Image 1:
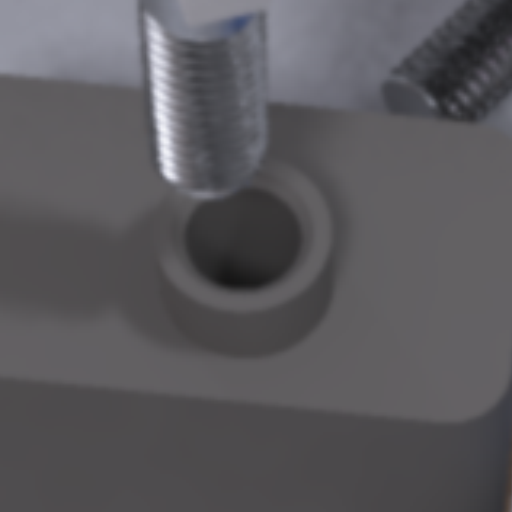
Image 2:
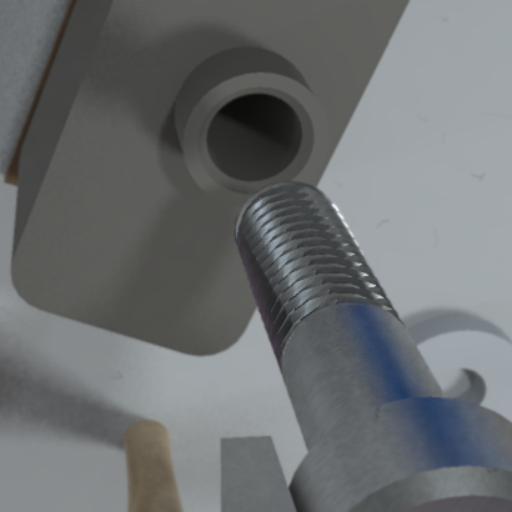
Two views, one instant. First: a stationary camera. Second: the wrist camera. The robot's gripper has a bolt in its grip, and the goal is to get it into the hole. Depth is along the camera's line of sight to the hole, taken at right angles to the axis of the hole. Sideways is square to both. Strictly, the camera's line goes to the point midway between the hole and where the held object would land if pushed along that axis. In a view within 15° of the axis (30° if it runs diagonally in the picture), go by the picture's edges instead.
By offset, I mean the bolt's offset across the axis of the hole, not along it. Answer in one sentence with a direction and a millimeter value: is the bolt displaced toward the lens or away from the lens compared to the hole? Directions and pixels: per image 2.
It is displaced 4 mm away from the lens.
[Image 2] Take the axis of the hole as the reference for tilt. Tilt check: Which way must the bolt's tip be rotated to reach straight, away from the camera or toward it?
The tip must be rotated 2° toward the camera.
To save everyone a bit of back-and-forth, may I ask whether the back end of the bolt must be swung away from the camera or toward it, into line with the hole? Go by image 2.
Away
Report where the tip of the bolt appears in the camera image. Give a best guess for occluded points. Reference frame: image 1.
(207, 149)
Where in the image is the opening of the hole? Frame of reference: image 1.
(242, 232)
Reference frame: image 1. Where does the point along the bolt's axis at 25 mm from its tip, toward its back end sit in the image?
(203, 41)
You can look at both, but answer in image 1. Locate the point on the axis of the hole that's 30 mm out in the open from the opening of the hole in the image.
(231, 116)
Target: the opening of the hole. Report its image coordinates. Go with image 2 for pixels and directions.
(255, 141)
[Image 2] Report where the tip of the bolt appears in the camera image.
(285, 226)
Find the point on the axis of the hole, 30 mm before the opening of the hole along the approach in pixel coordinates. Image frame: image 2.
(292, 222)
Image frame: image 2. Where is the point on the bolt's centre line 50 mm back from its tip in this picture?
(378, 429)
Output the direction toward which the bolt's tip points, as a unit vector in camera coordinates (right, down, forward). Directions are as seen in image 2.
[-0.01, -0.35, 0.94]
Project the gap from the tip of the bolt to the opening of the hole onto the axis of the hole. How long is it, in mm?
24 mm
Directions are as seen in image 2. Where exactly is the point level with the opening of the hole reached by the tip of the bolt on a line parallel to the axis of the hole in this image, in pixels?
(257, 161)
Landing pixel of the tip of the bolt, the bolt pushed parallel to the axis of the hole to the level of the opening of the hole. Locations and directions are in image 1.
(217, 240)
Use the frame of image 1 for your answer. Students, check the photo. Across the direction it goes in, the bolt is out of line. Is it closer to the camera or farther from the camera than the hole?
Closer
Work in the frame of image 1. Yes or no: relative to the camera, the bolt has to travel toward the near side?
No
